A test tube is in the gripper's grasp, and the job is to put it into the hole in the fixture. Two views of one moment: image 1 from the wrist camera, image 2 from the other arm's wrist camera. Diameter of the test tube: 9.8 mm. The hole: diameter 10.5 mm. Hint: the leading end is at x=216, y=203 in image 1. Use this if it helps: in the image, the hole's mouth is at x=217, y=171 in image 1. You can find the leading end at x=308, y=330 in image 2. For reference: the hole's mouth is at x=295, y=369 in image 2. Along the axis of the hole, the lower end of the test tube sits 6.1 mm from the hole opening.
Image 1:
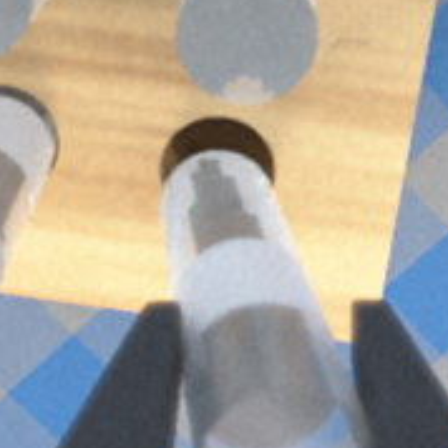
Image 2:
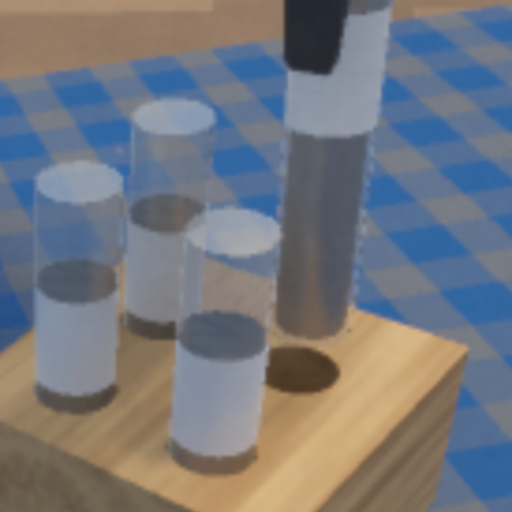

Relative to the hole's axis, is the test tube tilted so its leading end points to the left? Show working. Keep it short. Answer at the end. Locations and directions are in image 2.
Leading end at x=308, y=330
30 mm back along its center line: x=333, y=93
If it were straight, that would be at x=340, y=104
The difference has a component of 8.5 px to the left
At about 9.56 px/mm, that's 8.5 / 9.56 = 0.9 mm
Its tail end leans asin(0.9 / 30) = 2° that way, so its leading end points to the right
Final answer: no

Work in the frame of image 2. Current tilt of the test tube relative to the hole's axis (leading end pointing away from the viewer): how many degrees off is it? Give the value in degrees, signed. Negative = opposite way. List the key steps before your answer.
Leading end at x=308, y=330
30 mm back along its center line: x=333, y=93
If it were straight, that would be at x=340, y=104
The difference has a component of 13.0 px away from the viewer
At about 3.95 px/mm, that's 13.0 / 3.95 = 3.3 mm
Its tail end leans asin(3.3 / 30) = 6° that way, so its leading end points toward the viewer
Final answer: -6
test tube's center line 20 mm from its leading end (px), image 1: x=236, y=275
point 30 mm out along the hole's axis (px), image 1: x=207, y=300
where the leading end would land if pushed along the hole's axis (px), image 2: x=302, y=370
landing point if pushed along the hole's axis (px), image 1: x=218, y=180

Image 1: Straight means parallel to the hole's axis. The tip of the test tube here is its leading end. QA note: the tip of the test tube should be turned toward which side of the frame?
Right

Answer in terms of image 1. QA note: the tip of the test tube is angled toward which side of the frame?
Left
